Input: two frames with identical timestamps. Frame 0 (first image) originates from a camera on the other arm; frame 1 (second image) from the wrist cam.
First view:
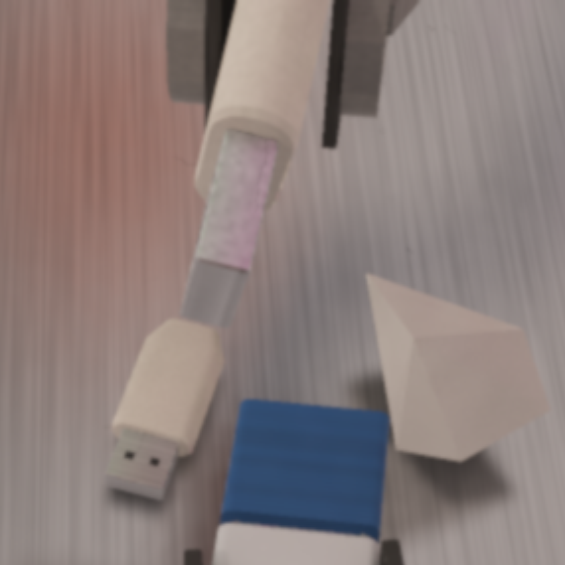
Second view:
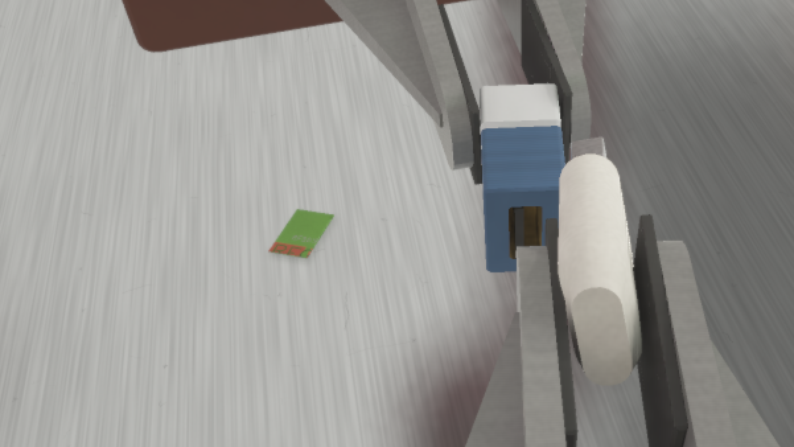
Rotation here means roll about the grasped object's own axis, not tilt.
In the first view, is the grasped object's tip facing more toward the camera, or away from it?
Toward
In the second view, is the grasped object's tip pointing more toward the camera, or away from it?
Away
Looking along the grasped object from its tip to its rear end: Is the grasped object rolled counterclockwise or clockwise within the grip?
Clockwise
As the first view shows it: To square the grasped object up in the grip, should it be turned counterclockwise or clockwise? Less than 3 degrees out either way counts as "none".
Counterclockwise
